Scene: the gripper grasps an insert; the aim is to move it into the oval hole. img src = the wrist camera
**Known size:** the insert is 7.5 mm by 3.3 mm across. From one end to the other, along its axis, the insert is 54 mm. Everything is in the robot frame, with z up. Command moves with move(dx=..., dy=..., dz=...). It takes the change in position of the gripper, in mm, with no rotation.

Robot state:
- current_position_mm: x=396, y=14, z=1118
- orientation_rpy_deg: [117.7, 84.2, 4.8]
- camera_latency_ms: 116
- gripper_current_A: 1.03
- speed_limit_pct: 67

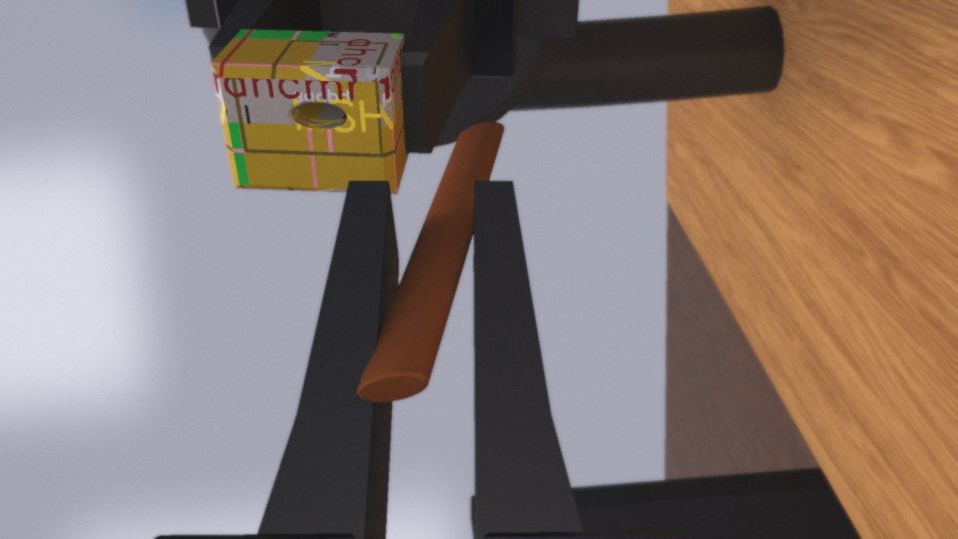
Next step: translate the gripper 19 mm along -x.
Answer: move(dx=-19, dy=0, dz=0)
